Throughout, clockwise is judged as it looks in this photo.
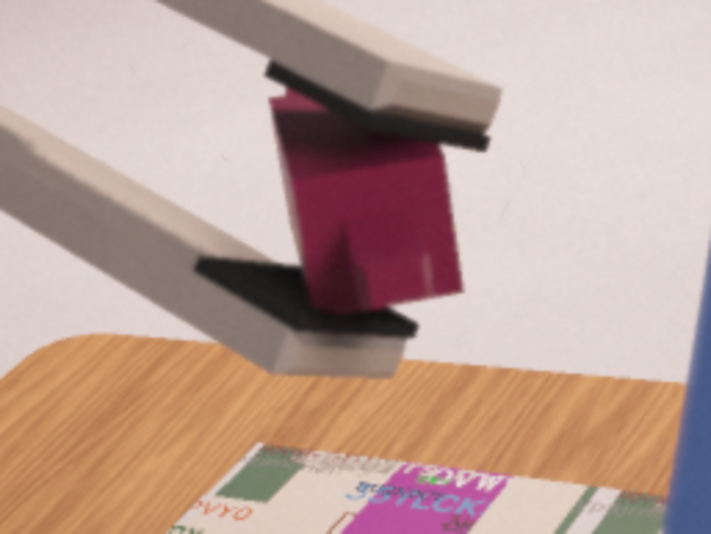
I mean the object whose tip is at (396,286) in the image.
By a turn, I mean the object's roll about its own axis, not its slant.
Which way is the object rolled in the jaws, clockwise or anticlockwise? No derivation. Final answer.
Anticlockwise
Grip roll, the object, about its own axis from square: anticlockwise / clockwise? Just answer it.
Anticlockwise
